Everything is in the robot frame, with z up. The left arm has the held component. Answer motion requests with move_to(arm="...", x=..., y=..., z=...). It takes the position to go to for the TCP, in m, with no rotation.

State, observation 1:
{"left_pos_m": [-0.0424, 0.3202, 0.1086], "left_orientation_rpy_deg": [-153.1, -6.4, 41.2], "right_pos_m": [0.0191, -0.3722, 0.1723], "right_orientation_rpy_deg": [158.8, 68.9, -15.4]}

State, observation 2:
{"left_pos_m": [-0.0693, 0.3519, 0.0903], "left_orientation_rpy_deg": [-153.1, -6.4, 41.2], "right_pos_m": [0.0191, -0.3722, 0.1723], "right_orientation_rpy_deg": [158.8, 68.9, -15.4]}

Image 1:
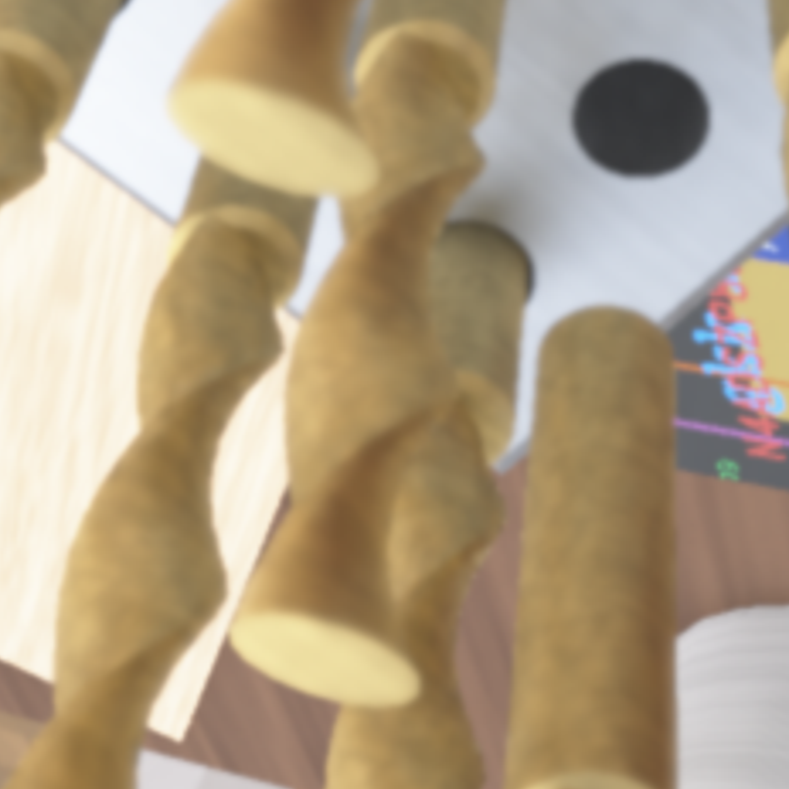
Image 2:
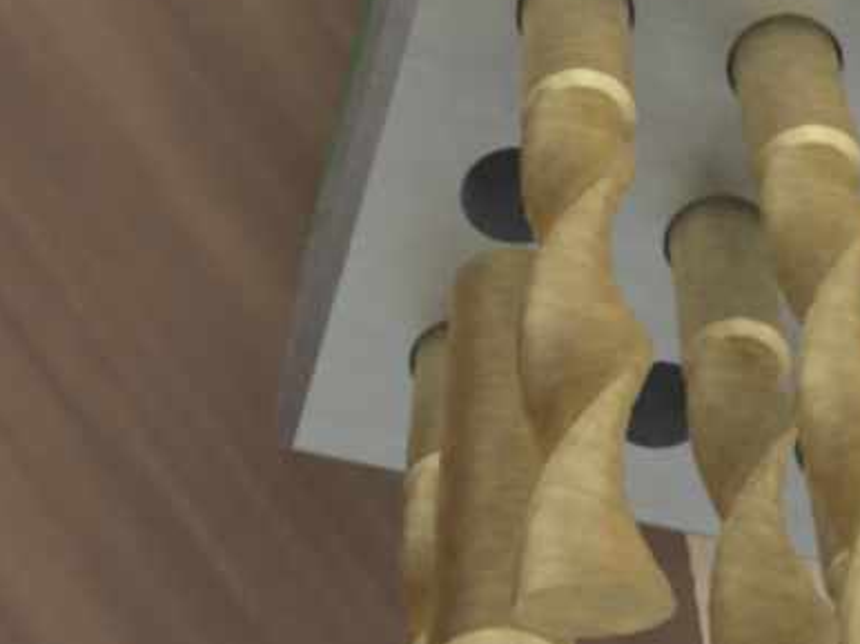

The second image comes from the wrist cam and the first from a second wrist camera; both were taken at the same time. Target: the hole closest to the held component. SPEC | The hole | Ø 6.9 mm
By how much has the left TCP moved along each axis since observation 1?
[-0.0269, 0.0317, -0.0183]
